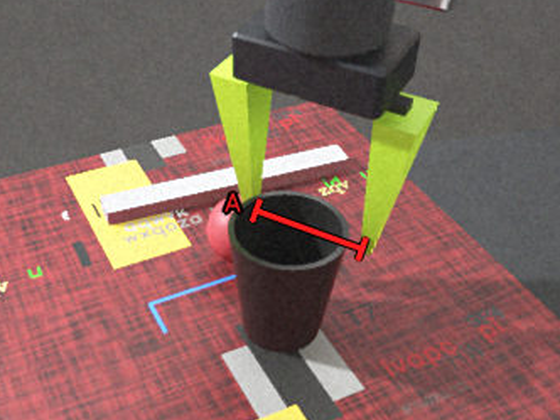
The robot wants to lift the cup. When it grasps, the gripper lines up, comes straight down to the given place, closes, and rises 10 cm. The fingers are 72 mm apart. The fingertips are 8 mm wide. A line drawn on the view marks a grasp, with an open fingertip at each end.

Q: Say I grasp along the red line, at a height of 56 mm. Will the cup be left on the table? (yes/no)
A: yes
